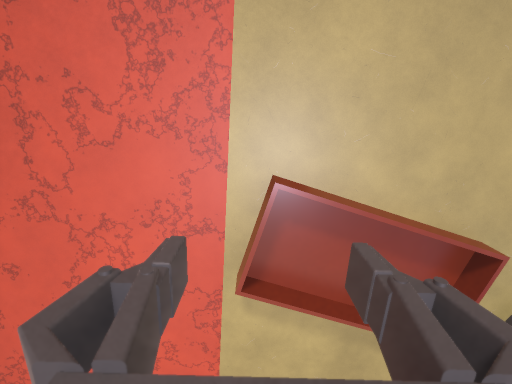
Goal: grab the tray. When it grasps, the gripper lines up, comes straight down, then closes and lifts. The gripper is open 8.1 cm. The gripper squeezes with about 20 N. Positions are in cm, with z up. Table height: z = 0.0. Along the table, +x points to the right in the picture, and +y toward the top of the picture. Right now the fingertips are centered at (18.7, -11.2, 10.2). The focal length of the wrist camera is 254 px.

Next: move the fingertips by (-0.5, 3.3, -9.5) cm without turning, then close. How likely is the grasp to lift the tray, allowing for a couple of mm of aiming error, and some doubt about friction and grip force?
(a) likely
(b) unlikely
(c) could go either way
b

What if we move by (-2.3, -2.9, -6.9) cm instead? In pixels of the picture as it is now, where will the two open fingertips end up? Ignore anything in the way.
(183, 245) and (284, 249)

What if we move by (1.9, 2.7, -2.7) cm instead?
(229, 193) and (369, 198)

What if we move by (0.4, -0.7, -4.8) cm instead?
(211, 231) and (327, 236)

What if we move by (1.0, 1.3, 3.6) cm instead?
(187, 281) and (414, 289)
